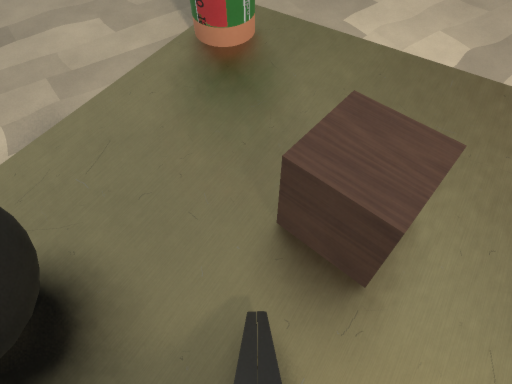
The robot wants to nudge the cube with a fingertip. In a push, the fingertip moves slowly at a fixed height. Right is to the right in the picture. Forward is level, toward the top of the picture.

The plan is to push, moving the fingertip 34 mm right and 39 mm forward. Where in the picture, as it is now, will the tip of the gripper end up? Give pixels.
(334, 227)

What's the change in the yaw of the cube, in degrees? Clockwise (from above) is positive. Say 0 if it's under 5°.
0

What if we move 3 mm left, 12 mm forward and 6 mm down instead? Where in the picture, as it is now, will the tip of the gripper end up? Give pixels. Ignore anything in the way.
(249, 292)
